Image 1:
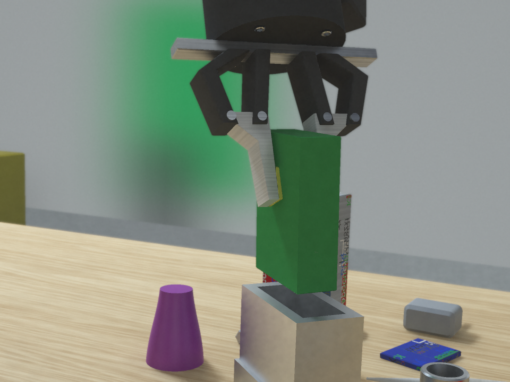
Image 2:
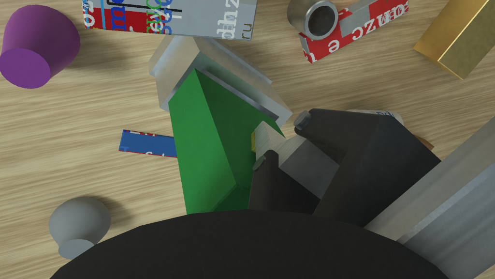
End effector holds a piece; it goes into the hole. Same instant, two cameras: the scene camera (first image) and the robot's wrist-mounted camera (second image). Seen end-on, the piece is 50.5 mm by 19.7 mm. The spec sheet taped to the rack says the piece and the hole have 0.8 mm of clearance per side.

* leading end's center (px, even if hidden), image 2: (225, 111)
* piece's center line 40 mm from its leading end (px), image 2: (248, 166)
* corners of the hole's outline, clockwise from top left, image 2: (202, 68), (279, 116), (255, 144), (177, 104)
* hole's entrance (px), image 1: (299, 299)
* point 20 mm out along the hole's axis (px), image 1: (300, 258)
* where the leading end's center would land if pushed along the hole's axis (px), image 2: (221, 103)
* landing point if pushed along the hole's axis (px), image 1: (293, 295)
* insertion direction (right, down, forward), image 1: [-0.03, 0.99, 0.14]
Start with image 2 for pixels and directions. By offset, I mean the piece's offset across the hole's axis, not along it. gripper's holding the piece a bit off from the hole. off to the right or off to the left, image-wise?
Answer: to the left
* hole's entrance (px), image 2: (232, 110)
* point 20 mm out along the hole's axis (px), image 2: (243, 132)
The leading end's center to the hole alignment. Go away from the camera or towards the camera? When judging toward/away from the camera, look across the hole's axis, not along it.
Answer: away
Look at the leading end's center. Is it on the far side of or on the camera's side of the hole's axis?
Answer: camera's side
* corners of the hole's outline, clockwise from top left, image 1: (256, 286), (295, 283), (346, 313), (302, 318)
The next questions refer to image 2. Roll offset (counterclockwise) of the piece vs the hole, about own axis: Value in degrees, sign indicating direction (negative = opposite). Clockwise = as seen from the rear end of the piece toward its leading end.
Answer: -1
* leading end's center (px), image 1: (294, 278)
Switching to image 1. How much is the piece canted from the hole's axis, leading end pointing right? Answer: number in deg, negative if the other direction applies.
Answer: +1
